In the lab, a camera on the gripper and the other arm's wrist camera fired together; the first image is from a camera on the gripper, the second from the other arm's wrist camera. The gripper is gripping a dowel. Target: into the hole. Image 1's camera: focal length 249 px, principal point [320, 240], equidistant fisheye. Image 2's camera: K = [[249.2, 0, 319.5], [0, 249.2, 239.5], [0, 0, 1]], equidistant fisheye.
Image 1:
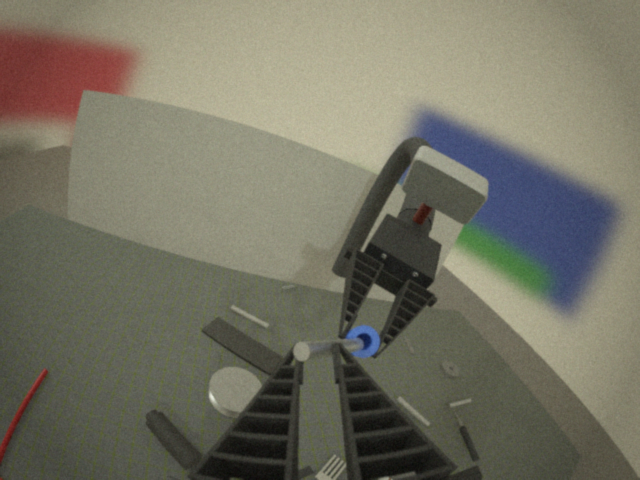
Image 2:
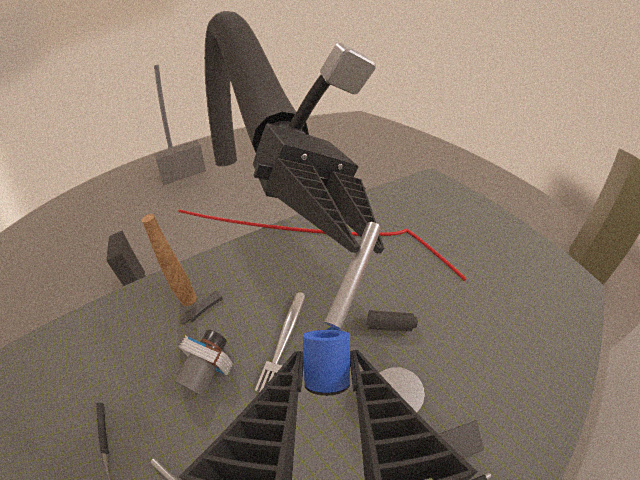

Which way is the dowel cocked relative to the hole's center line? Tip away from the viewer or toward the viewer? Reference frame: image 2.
toward
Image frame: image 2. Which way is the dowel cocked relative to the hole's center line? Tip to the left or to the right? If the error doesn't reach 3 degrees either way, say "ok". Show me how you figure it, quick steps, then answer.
Tip at [332, 325]
50 mm back along its center line: [365, 247]
If it were straight, that would be at [330, 229]
The difference has a component of 37.4 px to the right
At about 1.79 px/mm, that's 37.4 / 1.79 = 20.9 mm
Its tail end leans asin(20.9 / 50) = 25° that way, so its tip points to the left
So: left
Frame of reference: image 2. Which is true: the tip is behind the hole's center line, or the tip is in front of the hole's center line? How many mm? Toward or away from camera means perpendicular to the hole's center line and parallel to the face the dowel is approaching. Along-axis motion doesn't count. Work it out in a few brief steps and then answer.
Tip at [332, 325], hole at [326, 334]
Gap along the axis ≈ 3.8 mm
Pushed straight in, it lands at [332, 332]
Its miss has a component of 2.0 px away from the viewer
Scale that way ≈ 0.44 px/mm
Offset = 2.0 / 0.44 = 4.5 mm
So: behind, 4.5 mm
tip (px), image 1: [357, 344]
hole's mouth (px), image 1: [363, 341]
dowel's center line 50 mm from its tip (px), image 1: [318, 349]
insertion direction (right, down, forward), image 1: [-0.01, 0.41, 0.91]
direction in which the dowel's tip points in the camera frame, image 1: [0.53, 0.31, 0.79]
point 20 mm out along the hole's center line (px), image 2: [325, 295]
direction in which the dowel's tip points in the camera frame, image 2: [-0.41, 0.80, -0.44]
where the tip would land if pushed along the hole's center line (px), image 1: [356, 344]
